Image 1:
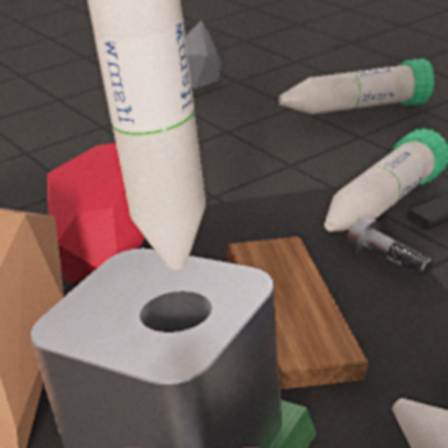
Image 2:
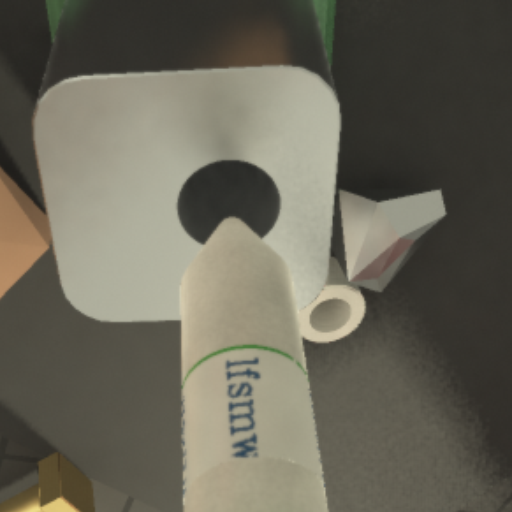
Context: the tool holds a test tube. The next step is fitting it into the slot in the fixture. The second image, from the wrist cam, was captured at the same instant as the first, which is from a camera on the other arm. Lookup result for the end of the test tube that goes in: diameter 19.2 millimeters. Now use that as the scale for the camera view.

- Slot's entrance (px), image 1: [175, 311]
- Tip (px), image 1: [176, 264]
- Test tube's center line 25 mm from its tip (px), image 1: [163, 181]
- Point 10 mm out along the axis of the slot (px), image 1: [170, 280]
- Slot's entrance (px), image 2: [228, 206]
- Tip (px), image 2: [231, 228]
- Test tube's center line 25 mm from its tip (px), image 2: [239, 318]
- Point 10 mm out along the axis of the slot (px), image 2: [230, 235]
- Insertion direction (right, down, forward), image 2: [0.02, -0.72, 0.70]
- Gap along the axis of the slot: 13.0 mm
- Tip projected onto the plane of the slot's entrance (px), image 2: [229, 190]
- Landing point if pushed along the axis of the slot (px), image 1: [182, 304]
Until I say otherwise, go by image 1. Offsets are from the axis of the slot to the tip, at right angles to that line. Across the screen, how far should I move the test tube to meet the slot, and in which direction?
2.3 mm to the left
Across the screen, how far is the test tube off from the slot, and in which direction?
2.3 mm to the right
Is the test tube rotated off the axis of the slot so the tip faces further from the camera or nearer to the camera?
Further
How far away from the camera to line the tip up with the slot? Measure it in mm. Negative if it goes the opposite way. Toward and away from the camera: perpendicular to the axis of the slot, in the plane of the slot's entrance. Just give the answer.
-2.8
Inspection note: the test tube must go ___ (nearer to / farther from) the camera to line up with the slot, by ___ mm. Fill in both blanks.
Nearer to, 2.8 mm
